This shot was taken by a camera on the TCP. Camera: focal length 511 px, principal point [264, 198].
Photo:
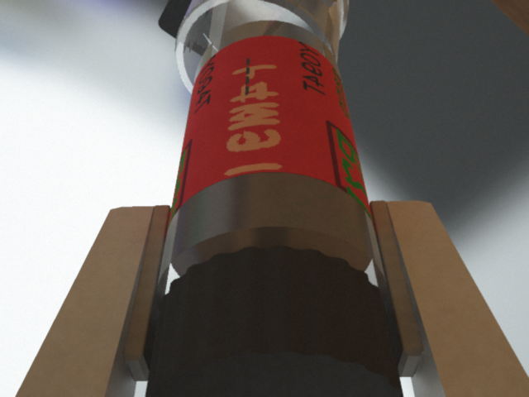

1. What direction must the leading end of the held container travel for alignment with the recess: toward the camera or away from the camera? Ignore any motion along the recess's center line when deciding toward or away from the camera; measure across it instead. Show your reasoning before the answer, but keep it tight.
Leading end at [267, 84], recess at [254, 67]
Gap along the axis ≈ 13.4 mm
Pushed straight in, it lands at [276, 46]
Its miss has a component of 26.7 px toward the camera
Scale that way ≈ 3.86 px/mm
Offset = 26.7 / 3.86 = 6.9 mm
=> Away
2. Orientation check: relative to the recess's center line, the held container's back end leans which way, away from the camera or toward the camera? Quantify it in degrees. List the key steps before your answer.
Leading end at [267, 84]
50 mm back along its center line: [271, 294]
If it were straight, that would be at [214, 314]
The difference has a component of 26.3 px toward the camera
At about 3.66 px/mm, that's 26.3 / 3.66 = 7.2 mm
Its back end leans asin(7.2 / 50) = 8° that way, so its leading end points away from the camera
=> 8° toward
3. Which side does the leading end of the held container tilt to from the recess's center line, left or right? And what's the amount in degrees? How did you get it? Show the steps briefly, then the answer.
Leading end at [267, 84]
50 mm back along its center line: [271, 294]
If it were straight, that would be at [214, 314]
The difference has a component of 47.6 px right
At about 7.65 px/mm, that's 47.6 / 7.65 = 6.2 mm
Its back end leans asin(6.2 / 50) = 7° that way, so its leading end points left
=> 7° left
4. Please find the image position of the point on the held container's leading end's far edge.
[255, 133]
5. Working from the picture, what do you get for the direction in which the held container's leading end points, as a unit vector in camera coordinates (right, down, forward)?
[-0.01, -0.69, 0.73]
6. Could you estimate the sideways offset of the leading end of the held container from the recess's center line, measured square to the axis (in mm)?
7.8
